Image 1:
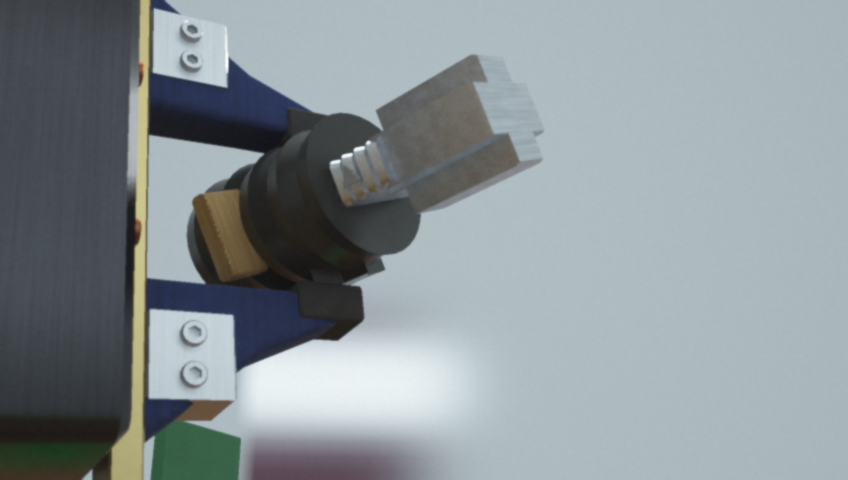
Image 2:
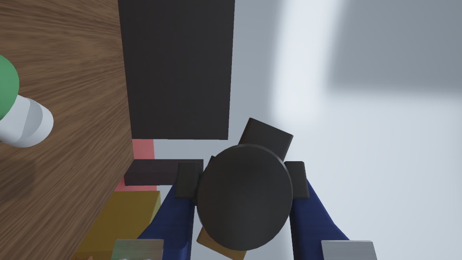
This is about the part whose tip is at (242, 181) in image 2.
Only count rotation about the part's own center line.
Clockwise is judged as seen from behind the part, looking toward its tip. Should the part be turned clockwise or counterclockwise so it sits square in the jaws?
Counterclockwise
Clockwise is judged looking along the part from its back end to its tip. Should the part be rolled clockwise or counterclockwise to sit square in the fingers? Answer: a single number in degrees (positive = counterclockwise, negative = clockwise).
24
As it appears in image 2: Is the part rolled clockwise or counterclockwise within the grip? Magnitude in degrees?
Clockwise, 24°
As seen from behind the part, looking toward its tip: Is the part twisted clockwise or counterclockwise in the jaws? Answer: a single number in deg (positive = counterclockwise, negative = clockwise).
-24
